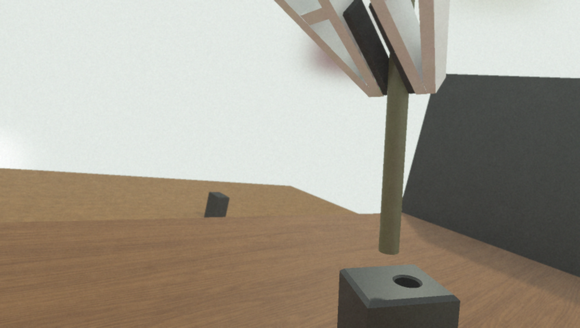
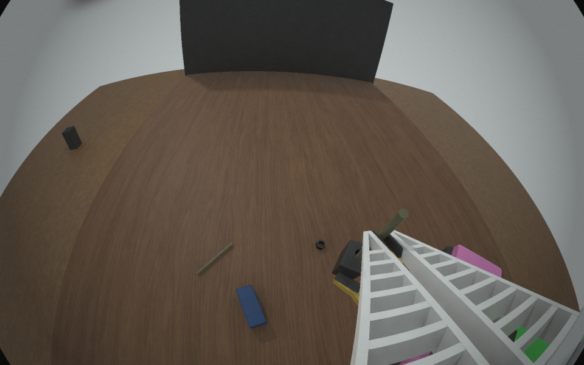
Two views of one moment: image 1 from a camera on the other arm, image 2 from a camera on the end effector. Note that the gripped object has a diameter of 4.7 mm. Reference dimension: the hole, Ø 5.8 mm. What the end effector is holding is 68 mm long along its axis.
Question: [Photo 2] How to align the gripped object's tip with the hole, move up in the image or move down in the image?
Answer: up

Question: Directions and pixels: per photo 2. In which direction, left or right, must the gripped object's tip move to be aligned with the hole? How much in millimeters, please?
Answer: right, 3 mm

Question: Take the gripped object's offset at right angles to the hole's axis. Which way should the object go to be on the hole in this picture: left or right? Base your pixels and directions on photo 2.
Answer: right

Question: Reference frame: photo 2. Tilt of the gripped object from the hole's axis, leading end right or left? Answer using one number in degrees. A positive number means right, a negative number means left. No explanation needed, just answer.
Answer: 0

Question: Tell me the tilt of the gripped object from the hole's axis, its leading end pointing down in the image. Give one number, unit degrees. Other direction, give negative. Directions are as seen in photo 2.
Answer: 0

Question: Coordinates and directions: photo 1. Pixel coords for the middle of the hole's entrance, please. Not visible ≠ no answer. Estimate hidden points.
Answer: (407, 281)

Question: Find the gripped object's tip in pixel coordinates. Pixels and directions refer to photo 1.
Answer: (388, 250)

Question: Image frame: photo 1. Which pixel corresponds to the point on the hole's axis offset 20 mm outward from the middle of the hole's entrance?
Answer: (412, 199)

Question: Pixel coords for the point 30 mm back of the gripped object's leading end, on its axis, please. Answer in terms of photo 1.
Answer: (396, 122)

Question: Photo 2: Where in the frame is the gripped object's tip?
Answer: (359, 256)

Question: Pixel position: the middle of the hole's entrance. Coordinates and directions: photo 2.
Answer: (359, 253)

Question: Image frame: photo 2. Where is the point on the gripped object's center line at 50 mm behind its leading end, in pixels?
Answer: (387, 230)

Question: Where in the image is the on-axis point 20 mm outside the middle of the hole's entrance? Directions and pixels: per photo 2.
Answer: (367, 245)

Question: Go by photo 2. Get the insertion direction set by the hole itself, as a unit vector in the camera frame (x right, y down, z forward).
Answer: [0.01, 0.56, 0.83]

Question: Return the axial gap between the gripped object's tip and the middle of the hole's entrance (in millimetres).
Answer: 7 mm

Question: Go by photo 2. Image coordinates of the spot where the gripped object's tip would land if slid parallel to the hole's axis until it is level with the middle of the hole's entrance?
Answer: (356, 258)

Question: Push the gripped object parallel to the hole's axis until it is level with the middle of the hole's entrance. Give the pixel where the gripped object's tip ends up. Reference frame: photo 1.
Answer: (386, 281)
